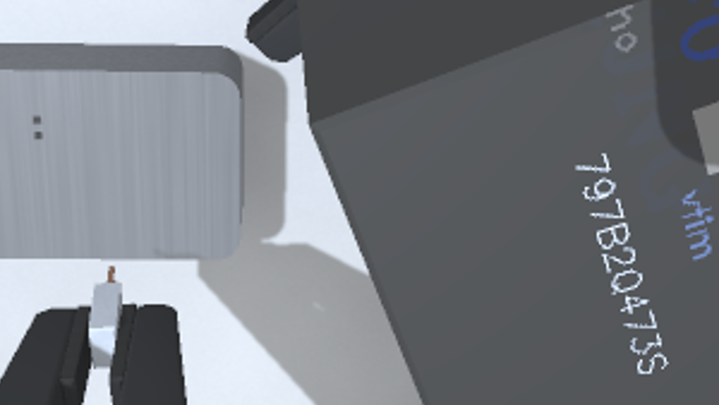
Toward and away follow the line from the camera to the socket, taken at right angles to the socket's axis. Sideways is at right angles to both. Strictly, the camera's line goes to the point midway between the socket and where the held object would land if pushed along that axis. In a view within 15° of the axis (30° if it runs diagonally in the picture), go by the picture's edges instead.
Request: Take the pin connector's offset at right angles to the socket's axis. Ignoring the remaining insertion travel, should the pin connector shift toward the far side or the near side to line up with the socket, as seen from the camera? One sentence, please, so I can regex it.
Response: It should shift toward the near side.
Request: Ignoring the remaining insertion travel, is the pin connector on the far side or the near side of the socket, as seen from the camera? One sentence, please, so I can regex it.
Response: It is on the far side.
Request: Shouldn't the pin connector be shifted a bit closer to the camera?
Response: Yes
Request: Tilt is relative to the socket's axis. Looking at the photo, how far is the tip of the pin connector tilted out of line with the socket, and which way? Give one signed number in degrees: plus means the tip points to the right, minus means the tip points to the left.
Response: -5°
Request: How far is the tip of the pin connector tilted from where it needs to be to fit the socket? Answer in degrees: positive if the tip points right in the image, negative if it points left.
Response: -5°
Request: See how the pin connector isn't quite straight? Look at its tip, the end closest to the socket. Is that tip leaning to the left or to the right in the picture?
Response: Left
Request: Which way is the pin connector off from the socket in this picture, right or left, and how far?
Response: Right, 18.9 mm
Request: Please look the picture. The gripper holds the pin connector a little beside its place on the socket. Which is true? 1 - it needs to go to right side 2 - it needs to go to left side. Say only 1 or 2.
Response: 2
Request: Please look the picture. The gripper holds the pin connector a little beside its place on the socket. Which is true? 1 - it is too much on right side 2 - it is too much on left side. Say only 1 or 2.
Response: 1
